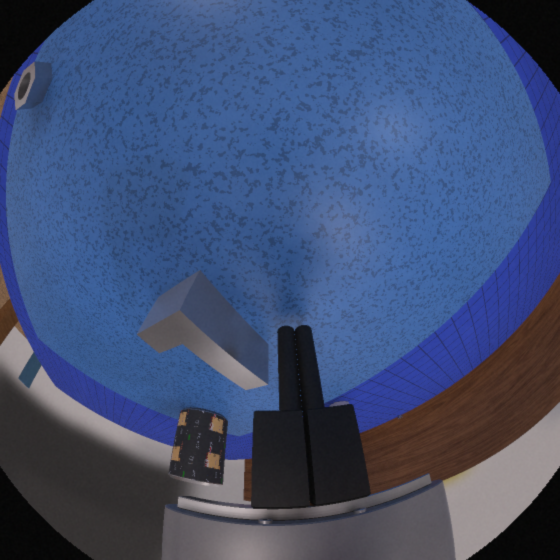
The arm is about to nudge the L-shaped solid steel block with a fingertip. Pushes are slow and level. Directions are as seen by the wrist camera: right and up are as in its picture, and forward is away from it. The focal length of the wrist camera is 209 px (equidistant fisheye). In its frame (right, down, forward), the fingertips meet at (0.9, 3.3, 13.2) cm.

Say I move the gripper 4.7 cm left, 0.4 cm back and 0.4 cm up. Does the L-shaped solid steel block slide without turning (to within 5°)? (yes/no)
no

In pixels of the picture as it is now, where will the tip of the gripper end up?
(220, 325)

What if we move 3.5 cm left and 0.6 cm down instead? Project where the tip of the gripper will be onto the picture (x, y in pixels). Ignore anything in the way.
(240, 339)

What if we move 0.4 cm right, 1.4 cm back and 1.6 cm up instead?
(302, 309)

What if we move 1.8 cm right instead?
(322, 330)

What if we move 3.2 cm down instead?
(293, 375)
